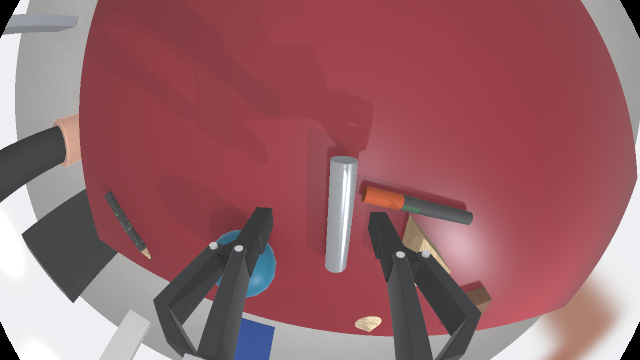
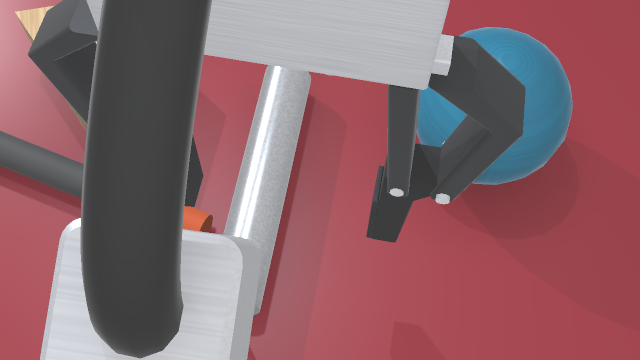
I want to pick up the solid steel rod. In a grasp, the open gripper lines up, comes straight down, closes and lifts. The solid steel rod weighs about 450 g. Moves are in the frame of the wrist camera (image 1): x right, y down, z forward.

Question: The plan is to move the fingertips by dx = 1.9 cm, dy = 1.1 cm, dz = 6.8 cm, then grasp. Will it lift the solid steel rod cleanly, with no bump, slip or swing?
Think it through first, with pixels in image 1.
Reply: Open fingertips: [305, 216] and [371, 218]
Their height above the table: 0.7 cm
Way in: clear.
The fingers overlap it by 1.7 cm from their tips.
Width at the pads: 2.3 cm
Once gripped, the pads press on it head-on.
Weight: about 450 g
Center of mass: [339, 220], 0.0 cm horizontally from the middle of where it's gripped
The pads can hold that.
Answer: Yes.
